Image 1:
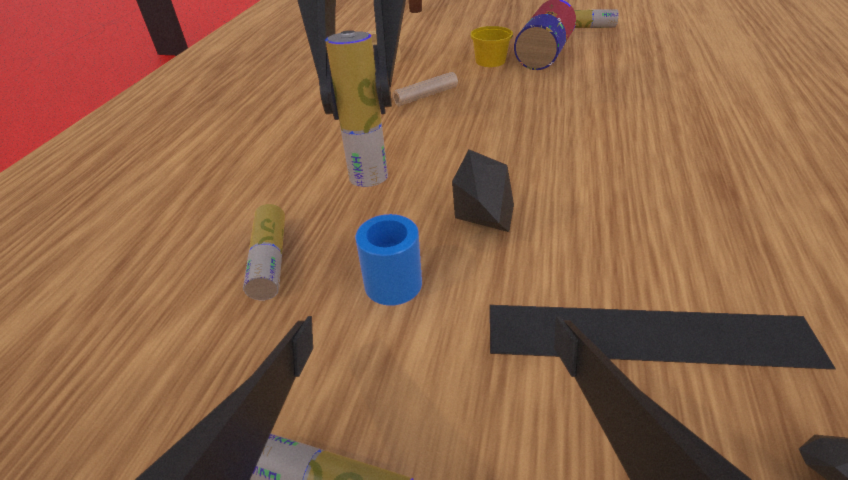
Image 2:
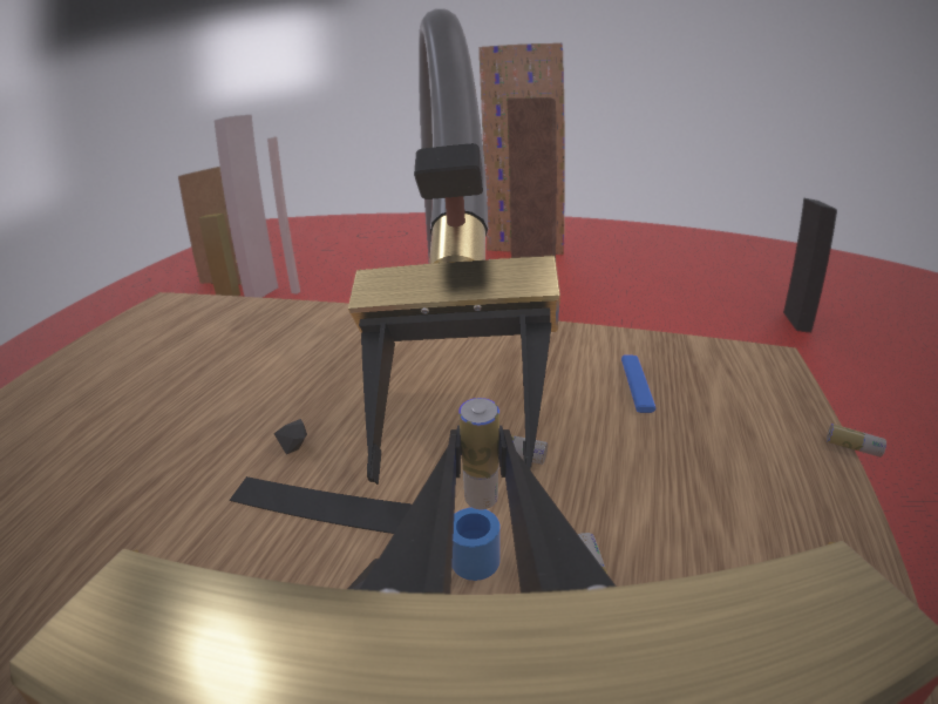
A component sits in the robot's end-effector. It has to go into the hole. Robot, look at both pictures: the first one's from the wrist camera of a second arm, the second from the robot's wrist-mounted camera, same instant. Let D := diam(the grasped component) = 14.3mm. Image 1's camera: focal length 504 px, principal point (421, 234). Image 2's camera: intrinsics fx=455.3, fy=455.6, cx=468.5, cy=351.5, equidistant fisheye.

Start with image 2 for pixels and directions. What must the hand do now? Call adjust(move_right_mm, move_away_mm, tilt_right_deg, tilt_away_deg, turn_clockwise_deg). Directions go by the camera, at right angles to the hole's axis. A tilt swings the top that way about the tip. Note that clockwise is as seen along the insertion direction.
adjust(-4.2, 4.0, 0, 6, 0)
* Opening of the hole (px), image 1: (386, 233)
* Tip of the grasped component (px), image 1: (368, 178)
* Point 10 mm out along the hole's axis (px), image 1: (384, 213)
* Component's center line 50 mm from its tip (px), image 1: (348, 36)
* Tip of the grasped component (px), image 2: (481, 496)
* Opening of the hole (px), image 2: (473, 525)
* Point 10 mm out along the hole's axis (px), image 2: (472, 512)
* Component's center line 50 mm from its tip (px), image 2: (479, 410)
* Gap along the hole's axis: 0.024 m
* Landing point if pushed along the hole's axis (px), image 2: (482, 532)
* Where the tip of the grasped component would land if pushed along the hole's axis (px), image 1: (375, 227)
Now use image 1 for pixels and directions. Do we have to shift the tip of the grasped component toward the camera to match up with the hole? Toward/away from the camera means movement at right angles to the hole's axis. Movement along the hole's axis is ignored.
Yes
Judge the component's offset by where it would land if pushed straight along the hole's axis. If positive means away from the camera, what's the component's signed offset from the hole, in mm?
+4 mm
